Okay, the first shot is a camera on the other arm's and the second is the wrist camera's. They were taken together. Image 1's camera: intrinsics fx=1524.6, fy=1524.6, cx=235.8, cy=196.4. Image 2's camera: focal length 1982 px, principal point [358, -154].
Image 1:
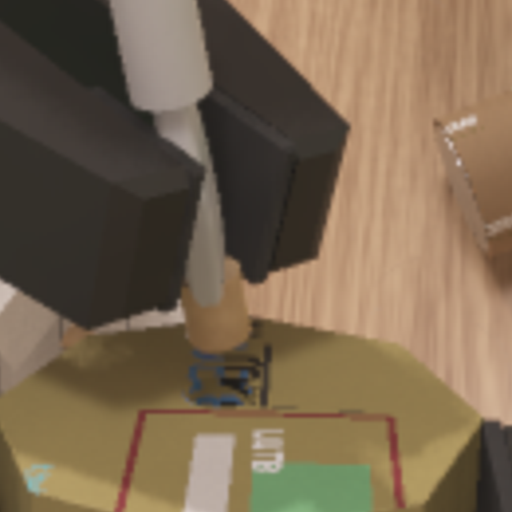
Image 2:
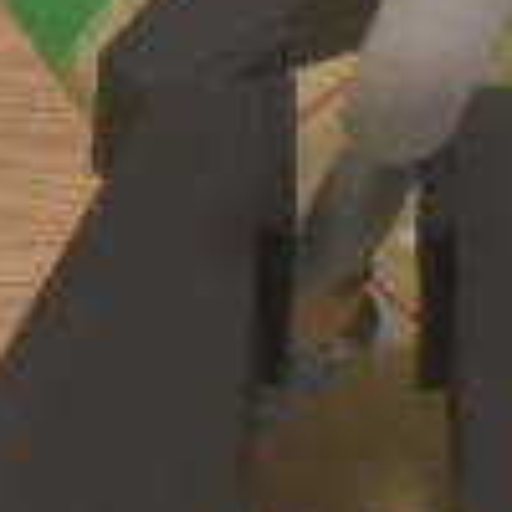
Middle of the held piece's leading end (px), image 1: [220, 335]
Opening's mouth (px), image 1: [220, 392]
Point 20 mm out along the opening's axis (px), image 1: [221, 210]
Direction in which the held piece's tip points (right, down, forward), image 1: [0.16, 0.88, 0.44]
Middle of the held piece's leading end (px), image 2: [311, 310]
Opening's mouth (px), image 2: [336, 318]
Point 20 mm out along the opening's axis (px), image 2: [337, 183]
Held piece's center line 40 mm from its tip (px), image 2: [440, 15]
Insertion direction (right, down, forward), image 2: [-0.01, 0.70, 0.71]
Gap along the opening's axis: 5 mm
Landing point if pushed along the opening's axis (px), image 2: [311, 342]
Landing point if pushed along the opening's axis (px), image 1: [220, 379]
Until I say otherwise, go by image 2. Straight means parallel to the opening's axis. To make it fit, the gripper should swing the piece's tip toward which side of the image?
Right
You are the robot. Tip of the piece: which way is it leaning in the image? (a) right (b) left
b
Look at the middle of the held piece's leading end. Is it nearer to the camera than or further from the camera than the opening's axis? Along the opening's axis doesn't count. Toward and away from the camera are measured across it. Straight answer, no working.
Nearer
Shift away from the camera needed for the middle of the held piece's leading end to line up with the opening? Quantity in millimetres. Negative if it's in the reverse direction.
2
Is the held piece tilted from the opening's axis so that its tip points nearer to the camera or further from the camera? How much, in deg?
Further, 1°
